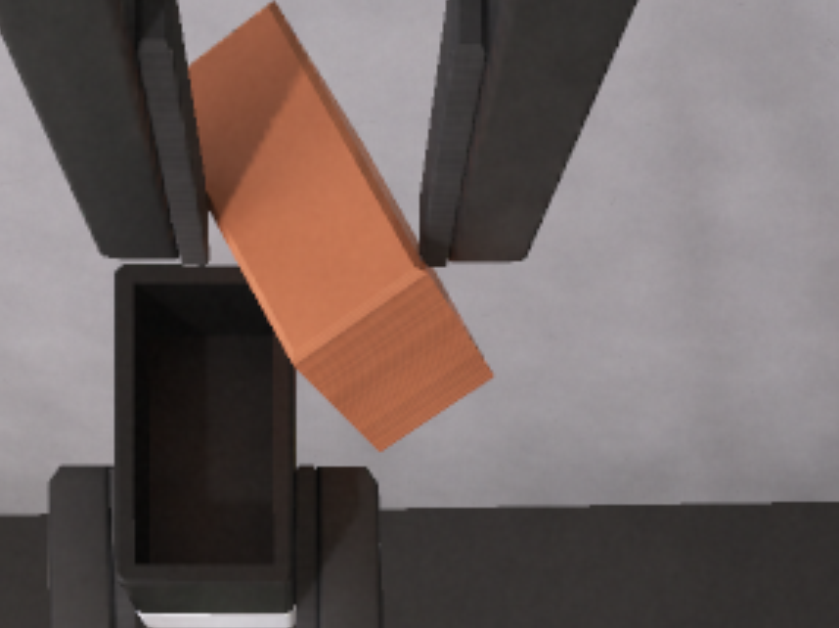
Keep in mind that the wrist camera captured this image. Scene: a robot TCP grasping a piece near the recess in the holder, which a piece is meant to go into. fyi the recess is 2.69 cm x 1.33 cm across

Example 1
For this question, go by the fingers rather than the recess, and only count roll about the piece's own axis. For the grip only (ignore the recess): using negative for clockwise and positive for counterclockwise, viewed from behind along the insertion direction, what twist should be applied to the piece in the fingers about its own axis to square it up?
-29°
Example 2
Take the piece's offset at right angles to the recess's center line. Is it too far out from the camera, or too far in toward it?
Too far out from the camera, 9.6 mm.
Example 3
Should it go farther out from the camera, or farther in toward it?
Farther in toward the camera, 9.6 mm.
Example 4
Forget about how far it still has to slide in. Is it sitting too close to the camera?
No
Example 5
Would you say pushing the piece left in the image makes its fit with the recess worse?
No
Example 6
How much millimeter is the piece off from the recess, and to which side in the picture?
16.8 mm to the right
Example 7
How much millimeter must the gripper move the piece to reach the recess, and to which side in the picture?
16.8 mm to the left
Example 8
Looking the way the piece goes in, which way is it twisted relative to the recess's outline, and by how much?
Counterclockwise, 29°
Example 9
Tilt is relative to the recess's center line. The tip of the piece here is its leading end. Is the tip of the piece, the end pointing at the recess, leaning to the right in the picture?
Yes
